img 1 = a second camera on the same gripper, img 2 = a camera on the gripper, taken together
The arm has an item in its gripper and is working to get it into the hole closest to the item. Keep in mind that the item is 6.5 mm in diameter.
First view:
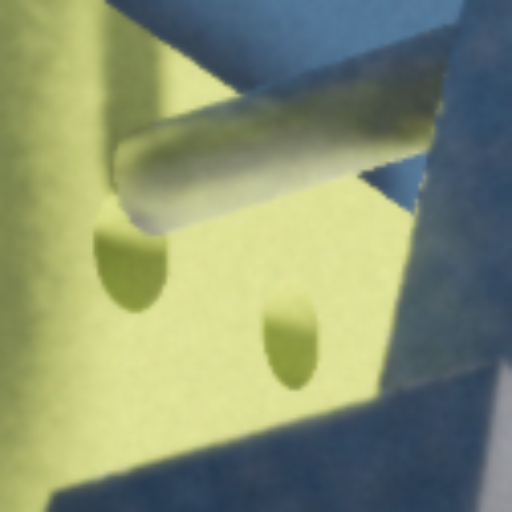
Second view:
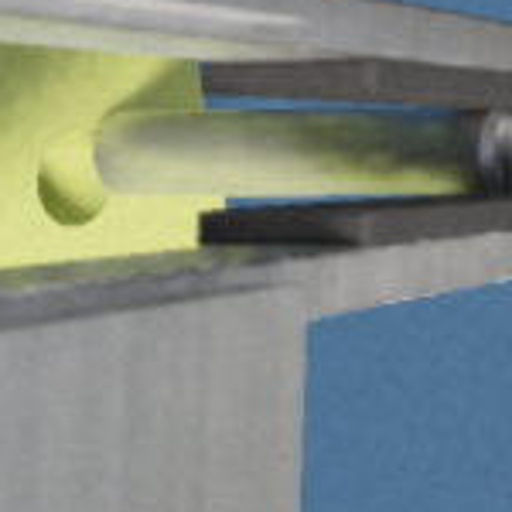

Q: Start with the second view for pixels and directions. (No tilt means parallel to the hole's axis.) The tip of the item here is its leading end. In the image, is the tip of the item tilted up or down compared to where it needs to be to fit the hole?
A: down

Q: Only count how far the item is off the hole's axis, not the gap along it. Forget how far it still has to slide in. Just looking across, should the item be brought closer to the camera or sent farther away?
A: closer

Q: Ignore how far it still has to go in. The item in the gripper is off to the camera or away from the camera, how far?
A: Away from the camera, 3 mm.

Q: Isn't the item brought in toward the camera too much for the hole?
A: No

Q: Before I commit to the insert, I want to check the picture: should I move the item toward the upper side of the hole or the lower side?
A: Move it toward the lower side in the picture.

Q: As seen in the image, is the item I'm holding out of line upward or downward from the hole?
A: upward
